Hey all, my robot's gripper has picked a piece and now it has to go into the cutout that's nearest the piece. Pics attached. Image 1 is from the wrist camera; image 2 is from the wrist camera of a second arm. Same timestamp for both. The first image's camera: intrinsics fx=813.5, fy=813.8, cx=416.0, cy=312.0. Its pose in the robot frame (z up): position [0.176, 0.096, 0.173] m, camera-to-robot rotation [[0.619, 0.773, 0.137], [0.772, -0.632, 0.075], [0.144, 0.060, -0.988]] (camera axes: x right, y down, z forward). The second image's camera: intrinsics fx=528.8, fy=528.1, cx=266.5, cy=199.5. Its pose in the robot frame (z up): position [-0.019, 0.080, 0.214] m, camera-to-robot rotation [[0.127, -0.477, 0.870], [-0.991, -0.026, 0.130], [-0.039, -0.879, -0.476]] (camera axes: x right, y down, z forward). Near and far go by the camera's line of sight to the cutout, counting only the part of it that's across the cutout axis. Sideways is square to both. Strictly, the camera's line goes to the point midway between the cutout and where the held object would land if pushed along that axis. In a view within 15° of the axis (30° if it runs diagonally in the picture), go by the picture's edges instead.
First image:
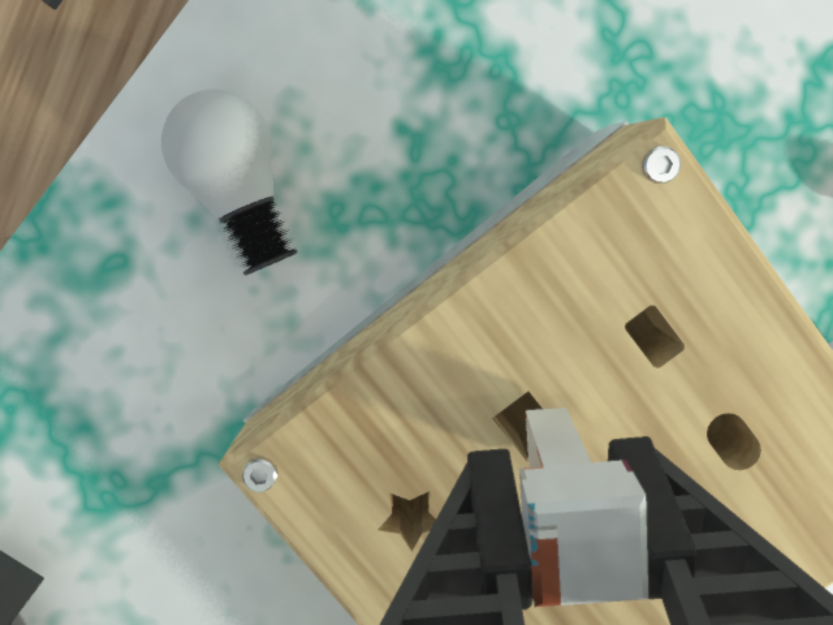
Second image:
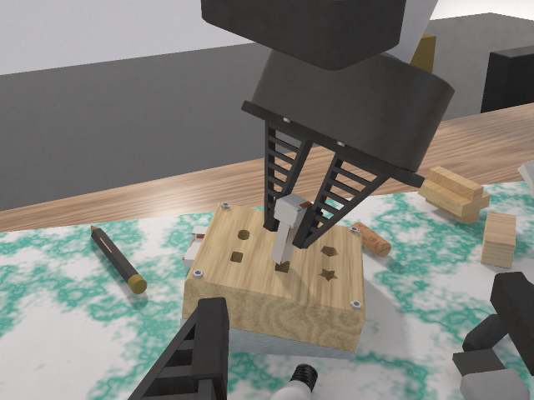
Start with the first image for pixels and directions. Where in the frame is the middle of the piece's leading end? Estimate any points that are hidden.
(546, 436)

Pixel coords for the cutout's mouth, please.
(530, 429)

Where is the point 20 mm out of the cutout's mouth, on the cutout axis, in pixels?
(549, 472)

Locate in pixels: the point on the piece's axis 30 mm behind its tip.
(578, 522)

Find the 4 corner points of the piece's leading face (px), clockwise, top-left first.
(528, 412), (562, 409), (565, 460), (531, 463)

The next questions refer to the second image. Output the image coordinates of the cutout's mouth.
(282, 265)

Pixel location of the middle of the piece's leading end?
(280, 259)

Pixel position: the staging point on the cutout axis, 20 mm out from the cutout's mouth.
(288, 236)

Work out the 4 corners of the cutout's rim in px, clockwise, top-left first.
(276, 258), (290, 261), (288, 273), (274, 270)

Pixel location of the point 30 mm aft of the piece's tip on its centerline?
(292, 214)

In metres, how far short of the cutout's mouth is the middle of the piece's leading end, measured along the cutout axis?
0.0028 m

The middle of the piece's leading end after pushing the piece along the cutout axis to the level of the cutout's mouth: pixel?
(279, 263)

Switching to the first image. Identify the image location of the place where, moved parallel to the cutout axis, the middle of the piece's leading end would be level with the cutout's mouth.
(544, 431)

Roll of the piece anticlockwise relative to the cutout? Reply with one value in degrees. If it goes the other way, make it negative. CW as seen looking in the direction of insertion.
-33.2

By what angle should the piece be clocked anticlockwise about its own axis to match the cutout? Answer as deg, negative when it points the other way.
33.2

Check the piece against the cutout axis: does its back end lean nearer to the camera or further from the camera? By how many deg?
Further, 2.6 deg

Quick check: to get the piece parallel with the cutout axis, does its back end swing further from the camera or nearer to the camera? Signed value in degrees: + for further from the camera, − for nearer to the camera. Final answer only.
-2.6

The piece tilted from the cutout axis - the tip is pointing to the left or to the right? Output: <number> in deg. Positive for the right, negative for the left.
2.4

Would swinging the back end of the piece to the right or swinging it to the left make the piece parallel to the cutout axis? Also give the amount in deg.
Right, 2.4 deg

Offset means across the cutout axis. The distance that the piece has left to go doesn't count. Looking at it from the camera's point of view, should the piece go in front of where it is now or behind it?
front

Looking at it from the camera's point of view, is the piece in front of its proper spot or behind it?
behind

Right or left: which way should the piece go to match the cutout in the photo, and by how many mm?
Left, 2.1 mm

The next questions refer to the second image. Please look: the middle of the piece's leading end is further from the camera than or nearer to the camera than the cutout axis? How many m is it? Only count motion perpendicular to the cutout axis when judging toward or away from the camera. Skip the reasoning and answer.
Further, 0.0017 m

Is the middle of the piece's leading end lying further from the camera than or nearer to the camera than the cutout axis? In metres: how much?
Further, 0.0017 m

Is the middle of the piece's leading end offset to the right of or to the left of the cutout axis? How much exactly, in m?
Left, 0.0017 m

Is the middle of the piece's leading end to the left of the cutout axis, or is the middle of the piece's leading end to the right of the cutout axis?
Left

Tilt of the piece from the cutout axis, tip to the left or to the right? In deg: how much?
Left, 2.9 deg
